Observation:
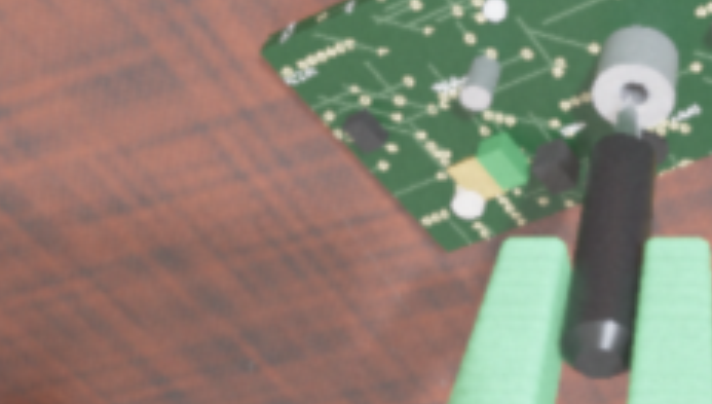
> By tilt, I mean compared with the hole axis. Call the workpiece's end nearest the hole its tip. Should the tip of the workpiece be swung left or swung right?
It should be swung right.
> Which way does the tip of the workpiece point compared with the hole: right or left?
Left
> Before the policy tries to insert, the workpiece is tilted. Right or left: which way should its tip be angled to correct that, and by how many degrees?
Right, 2 degrees
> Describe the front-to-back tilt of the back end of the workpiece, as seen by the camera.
Leaning toward the camera
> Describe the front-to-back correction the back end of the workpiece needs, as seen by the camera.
Leaning away from the camera
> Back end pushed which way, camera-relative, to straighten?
Away from the camera.
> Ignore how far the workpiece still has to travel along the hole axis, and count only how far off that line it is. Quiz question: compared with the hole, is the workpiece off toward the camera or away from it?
Toward it
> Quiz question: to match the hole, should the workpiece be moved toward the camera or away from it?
Away from it
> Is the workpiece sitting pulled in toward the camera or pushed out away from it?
Pulled in toward the camera, 2.1 mm.
